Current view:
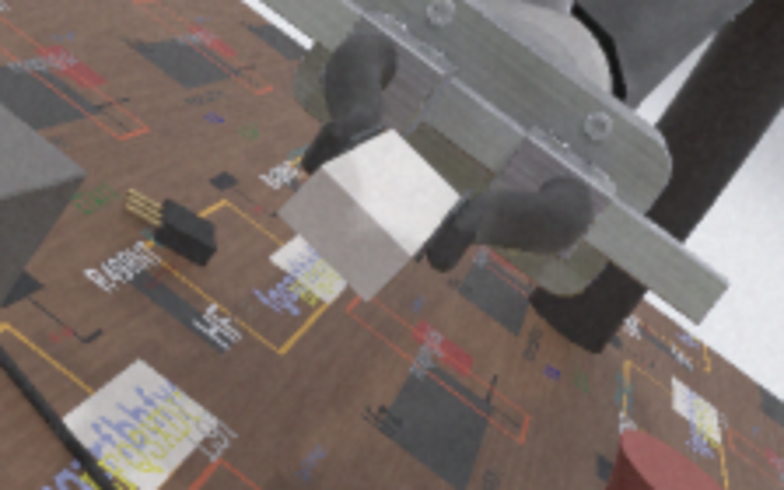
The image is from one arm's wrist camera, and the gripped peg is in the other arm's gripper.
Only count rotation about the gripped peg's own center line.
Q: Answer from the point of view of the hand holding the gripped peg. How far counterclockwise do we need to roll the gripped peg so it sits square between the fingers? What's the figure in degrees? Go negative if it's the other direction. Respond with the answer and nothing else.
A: -8
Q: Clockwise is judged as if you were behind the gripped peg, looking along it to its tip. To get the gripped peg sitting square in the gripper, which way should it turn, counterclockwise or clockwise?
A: clockwise
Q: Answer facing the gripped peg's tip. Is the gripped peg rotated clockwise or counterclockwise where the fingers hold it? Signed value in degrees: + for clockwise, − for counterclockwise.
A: +8
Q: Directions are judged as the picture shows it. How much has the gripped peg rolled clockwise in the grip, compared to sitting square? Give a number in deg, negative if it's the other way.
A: +8
